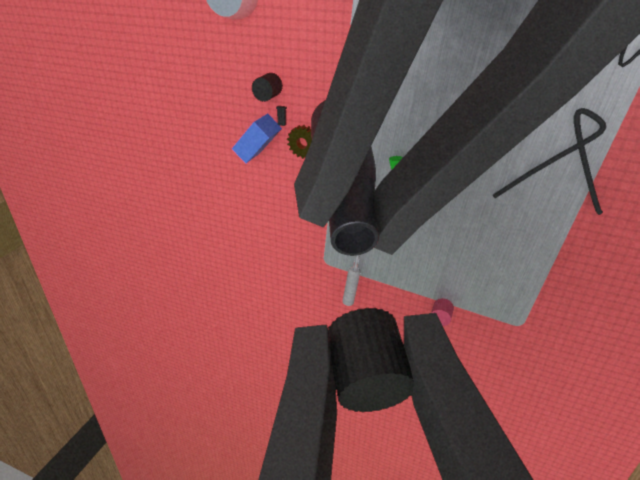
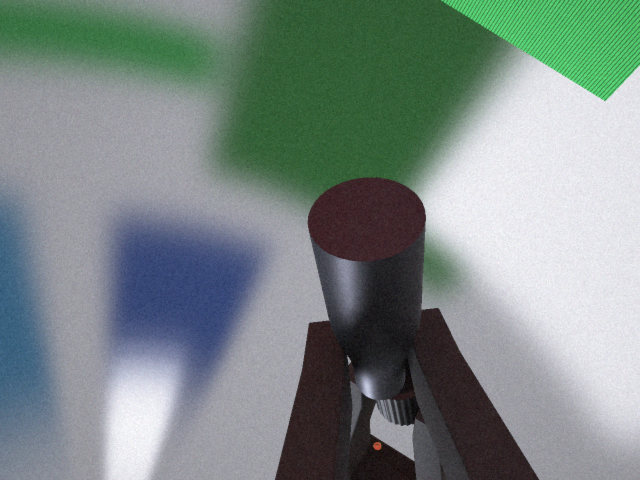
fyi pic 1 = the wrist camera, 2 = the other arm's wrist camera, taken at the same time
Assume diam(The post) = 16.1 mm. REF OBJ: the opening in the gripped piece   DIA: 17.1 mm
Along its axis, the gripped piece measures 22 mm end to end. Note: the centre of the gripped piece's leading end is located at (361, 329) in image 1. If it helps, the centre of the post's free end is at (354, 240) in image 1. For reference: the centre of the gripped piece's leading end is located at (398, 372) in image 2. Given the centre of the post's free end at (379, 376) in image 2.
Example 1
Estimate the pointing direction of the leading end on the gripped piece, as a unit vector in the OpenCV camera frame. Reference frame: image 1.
[-0.14, -0.70, 0.70]
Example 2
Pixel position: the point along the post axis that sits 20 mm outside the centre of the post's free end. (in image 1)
(361, 287)
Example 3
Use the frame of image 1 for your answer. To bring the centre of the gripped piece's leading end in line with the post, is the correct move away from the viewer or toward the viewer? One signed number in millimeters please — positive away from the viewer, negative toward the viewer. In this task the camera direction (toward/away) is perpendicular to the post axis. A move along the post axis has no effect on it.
-14.5
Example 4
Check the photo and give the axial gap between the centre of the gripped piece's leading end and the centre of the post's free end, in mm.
25.0 mm
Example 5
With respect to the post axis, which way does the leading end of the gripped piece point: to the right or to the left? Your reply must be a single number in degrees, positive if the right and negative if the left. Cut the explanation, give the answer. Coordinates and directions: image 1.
-5.2
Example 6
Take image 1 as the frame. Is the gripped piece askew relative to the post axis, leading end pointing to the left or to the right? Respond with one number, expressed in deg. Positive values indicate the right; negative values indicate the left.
-5.2
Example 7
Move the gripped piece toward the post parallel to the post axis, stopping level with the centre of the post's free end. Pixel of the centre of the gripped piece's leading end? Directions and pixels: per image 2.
(397, 339)
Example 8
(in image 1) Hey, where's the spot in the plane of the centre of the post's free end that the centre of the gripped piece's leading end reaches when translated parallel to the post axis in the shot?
(353, 268)
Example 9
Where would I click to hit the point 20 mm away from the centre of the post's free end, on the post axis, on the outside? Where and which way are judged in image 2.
(382, 401)
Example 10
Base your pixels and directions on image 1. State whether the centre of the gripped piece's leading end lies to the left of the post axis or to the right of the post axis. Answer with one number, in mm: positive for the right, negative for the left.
-1.8
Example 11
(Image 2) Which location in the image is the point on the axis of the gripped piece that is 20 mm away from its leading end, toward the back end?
(402, 397)
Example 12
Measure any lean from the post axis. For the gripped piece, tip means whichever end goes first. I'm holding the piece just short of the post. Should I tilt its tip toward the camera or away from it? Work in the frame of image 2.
Toward the camera.
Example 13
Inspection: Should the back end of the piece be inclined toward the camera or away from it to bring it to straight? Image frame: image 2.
The back end should be inclined 3.0° away from the camera.
